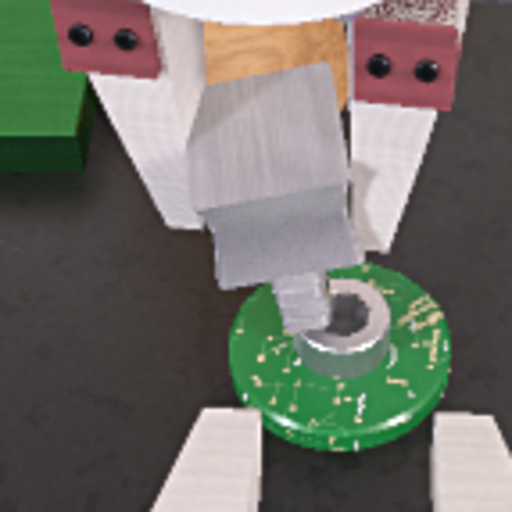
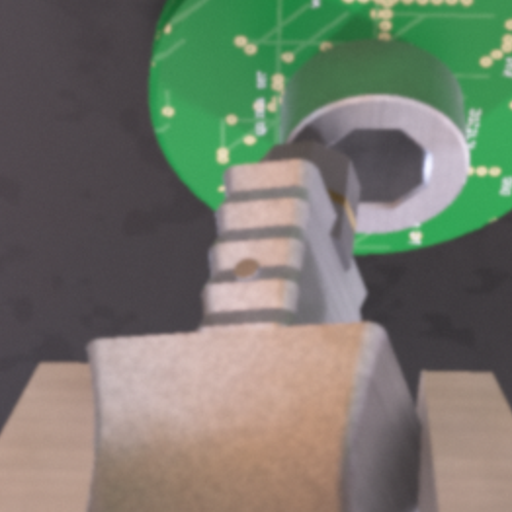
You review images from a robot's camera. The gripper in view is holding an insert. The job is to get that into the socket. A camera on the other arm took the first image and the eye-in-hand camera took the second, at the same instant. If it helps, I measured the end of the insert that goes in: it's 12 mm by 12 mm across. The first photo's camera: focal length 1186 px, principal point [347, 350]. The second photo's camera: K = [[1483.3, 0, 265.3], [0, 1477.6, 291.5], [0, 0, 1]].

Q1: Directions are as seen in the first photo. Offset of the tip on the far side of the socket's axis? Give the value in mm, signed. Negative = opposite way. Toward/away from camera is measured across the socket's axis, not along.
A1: 1.6
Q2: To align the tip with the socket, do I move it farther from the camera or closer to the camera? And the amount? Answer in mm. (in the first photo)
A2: 1.6 mm closer
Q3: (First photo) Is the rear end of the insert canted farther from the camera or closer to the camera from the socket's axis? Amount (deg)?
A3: 5° closer
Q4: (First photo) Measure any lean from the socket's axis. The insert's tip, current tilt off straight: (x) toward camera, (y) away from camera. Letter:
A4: y
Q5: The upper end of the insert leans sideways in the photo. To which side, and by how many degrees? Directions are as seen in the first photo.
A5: Left, 7°
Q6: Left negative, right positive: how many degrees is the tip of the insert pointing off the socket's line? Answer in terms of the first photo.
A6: 7°
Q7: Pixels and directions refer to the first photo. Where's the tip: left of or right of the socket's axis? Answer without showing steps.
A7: Left
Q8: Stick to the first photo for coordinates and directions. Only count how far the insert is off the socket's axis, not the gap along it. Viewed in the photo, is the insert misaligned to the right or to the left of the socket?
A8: Left
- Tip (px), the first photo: [308, 306]
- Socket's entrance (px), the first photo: [342, 313]
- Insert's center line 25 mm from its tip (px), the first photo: [290, 241]
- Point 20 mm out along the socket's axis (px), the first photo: [341, 256]
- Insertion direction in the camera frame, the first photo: [0.00, 0.61, 0.79]
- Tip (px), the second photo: [306, 174]
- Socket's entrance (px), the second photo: [374, 169]
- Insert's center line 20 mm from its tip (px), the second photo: [287, 311]
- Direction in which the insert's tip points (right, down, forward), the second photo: [0.12, -0.81, 0.58]
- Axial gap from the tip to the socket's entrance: 1.1 mm
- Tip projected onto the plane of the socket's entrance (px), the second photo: [306, 168]
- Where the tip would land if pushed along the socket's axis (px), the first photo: [308, 309]
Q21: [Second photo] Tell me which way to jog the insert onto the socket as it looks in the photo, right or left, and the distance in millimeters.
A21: Right, 8.0 millimeters
